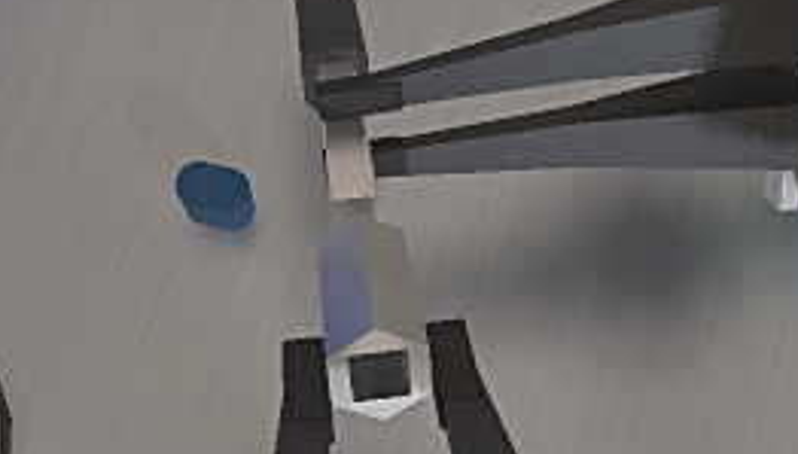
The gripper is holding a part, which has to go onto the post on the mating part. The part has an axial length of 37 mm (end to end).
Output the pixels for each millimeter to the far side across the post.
4.2

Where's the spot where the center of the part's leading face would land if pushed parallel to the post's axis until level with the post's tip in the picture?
(357, 225)

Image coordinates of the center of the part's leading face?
(361, 254)

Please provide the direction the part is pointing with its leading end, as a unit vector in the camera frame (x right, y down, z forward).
[-0.12, -0.53, 0.84]

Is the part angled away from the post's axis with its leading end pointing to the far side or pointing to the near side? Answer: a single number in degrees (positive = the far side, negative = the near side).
3

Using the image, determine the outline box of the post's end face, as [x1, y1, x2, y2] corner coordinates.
[330, 195, 382, 239]

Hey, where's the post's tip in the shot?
(356, 217)
